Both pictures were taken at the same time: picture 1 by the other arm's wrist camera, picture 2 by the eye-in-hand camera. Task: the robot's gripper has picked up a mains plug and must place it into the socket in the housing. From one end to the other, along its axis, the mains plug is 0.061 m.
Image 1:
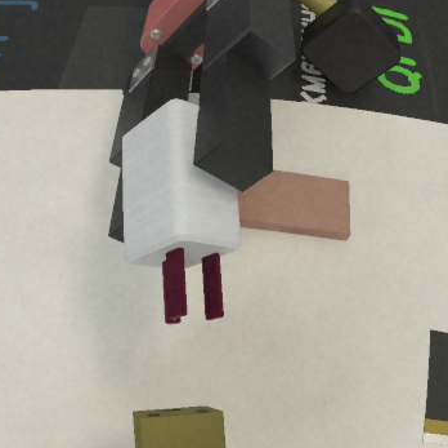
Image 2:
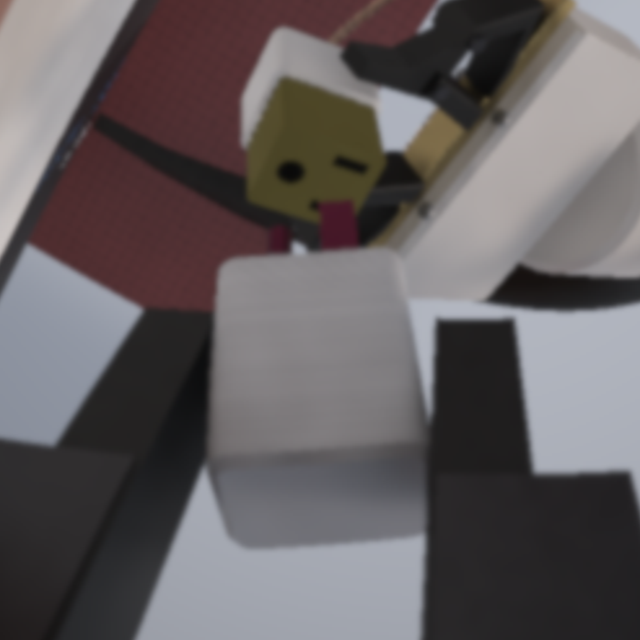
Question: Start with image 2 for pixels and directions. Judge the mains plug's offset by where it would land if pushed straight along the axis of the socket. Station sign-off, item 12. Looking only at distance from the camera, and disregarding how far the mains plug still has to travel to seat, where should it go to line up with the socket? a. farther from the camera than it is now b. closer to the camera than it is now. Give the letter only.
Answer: a
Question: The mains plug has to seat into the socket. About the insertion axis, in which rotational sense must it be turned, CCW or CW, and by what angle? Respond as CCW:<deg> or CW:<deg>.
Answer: CW:28
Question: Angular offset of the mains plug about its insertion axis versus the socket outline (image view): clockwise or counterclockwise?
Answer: counterclockwise
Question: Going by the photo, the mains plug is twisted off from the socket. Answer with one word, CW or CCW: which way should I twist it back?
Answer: CW
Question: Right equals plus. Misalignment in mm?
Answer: -2.0 mm
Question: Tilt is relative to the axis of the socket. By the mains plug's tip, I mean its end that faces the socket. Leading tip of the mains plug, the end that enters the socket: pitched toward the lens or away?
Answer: Away
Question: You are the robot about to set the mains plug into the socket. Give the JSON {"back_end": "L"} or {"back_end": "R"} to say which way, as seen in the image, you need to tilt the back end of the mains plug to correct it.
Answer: {"back_end": "R"}
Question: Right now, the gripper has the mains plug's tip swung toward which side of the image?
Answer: Right
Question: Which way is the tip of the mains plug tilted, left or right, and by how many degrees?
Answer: Right, 2 degrees
